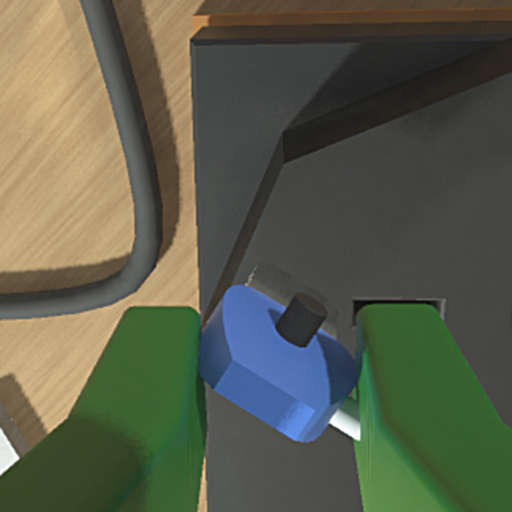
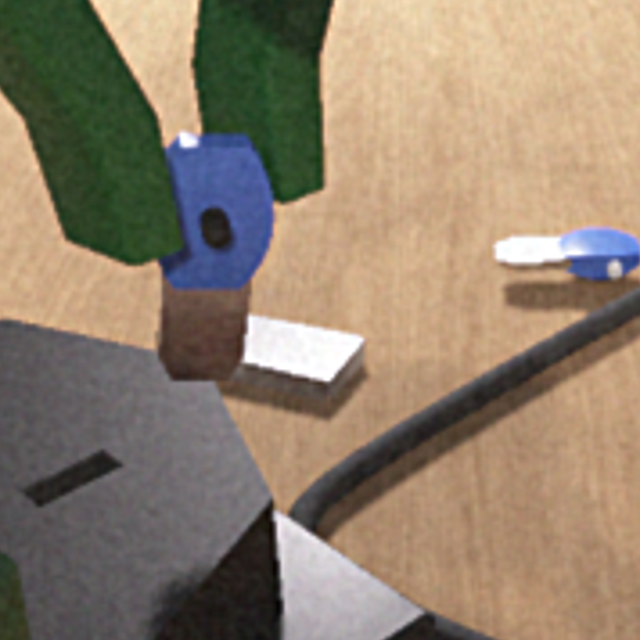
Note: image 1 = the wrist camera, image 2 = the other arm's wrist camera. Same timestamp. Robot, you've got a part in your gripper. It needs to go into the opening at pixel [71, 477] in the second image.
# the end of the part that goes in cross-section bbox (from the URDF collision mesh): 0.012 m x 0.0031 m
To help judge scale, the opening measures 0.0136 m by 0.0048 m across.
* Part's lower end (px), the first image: (294, 285)
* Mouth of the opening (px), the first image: (396, 314)
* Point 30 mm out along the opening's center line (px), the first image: (433, 427)
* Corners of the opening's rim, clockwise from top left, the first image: (353, 300), (442, 301), (439, 328), (352, 327)
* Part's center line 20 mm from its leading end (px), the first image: (280, 337)
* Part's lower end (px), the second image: (199, 377)
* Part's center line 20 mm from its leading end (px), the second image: (207, 252)
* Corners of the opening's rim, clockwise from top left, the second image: (22, 490), (102, 451), (120, 464), (39, 504)
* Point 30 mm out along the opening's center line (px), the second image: (36, 296)
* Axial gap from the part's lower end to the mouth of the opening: 15 mm
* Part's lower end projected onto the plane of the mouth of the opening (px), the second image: (209, 463)
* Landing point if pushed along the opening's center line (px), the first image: (292, 245)

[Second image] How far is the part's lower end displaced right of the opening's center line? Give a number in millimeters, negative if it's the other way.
20

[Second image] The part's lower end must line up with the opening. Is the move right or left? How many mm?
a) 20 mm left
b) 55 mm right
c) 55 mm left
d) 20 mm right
a

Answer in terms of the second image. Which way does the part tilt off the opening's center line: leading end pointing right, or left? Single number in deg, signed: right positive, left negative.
-9

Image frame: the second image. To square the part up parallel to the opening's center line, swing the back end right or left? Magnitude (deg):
9° left

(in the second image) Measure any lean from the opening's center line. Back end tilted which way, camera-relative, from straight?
Toward the camera.

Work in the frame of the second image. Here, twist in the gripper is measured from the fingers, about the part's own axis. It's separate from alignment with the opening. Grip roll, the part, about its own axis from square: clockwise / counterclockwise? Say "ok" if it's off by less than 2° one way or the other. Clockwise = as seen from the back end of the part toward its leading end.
Clockwise

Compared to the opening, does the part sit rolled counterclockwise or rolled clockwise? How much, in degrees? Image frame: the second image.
30° clockwise

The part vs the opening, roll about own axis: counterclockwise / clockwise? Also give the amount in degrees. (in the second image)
30° clockwise

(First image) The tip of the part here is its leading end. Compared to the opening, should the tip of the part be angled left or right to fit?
Left.

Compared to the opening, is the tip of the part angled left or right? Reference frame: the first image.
Right.
